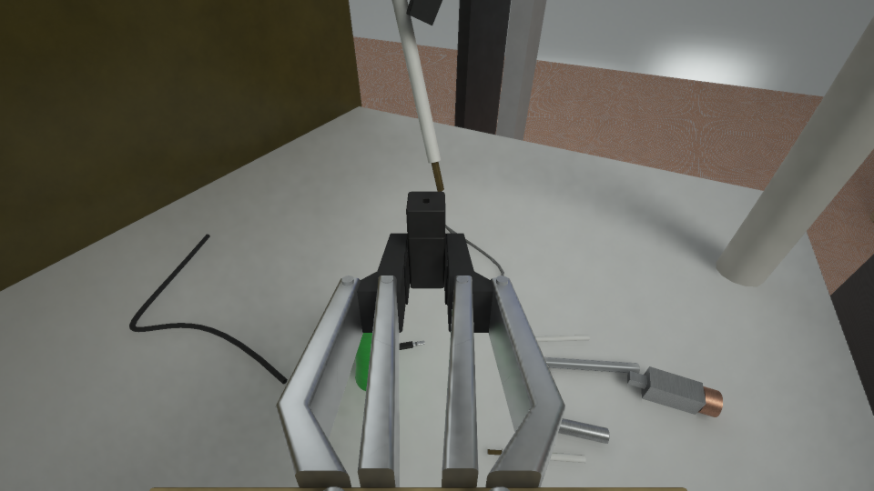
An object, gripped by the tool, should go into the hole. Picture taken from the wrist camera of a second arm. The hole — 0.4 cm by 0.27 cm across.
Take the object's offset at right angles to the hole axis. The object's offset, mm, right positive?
6.3 mm
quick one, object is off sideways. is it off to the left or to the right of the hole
to the right
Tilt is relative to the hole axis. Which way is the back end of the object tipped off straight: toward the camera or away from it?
The back end is tipped away from the camera.
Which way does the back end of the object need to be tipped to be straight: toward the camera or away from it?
The back end needs to be tipped toward the camera.
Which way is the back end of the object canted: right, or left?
It's canted left.
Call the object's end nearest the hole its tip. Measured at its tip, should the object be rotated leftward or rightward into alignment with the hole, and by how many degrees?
Leftward, 12°
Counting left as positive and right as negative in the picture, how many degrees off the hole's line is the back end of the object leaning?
12°
